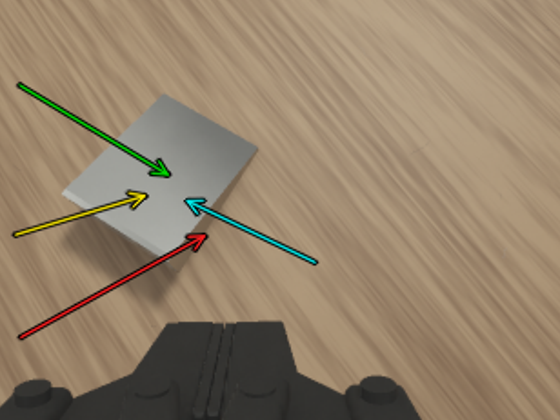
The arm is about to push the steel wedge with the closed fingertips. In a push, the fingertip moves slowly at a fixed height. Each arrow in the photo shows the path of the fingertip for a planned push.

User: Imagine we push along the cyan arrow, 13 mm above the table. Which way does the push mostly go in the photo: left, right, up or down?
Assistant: left

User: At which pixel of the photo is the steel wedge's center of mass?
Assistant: [157, 189]

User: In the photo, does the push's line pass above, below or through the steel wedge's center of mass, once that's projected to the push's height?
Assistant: Through it

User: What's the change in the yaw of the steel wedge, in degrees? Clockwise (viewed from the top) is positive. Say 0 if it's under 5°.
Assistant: 0
